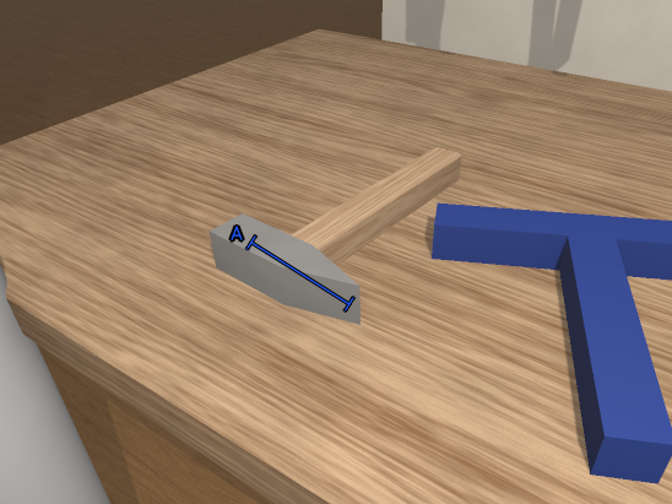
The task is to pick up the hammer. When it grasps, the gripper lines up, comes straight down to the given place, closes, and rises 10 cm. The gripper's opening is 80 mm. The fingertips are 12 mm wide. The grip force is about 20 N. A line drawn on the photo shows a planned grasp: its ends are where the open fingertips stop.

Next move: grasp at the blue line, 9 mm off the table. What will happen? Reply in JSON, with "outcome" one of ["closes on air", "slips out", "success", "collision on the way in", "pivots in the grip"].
{"outcome": "collision on the way in"}
